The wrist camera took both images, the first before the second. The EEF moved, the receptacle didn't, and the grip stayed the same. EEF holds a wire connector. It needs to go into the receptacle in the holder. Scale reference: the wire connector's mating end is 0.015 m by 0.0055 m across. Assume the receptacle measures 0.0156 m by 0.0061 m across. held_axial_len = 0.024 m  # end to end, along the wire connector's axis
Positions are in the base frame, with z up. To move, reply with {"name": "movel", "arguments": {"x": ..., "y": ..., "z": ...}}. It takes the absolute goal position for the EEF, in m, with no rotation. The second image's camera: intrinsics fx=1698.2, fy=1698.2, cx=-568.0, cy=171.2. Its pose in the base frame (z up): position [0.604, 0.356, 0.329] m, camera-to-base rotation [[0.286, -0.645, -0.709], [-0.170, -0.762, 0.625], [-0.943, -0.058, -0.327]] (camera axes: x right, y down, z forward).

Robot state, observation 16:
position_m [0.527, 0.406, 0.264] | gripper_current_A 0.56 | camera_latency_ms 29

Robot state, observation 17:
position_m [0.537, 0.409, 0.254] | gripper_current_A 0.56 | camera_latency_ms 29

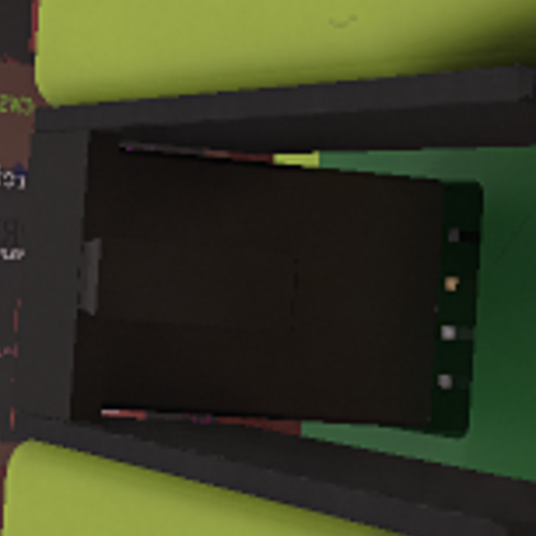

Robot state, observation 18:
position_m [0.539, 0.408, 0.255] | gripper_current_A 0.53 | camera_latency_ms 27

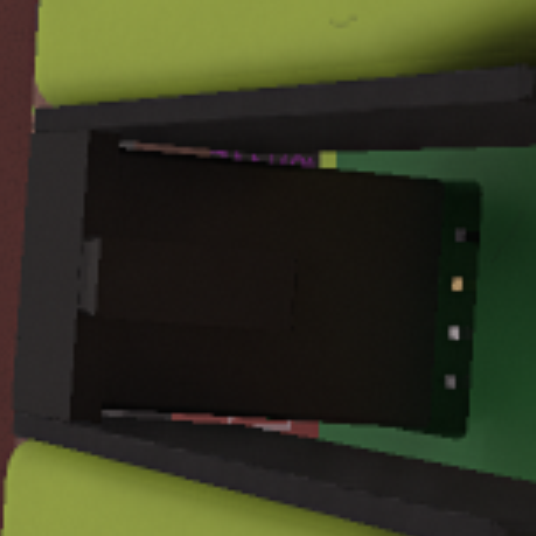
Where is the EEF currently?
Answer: [0.539, 0.408, 0.255]
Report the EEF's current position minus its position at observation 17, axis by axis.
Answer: [0.002, -0.001, 0.001]
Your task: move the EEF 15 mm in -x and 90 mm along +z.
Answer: {"name": "movel", "arguments": {"x": 0.524, "y": 0.408, "z": 0.345}}
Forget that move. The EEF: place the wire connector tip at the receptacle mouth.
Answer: {"name": "movel", "arguments": {"x": 0.539, "y": 0.408, "z": 0.253}}
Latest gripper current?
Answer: 0.53 A
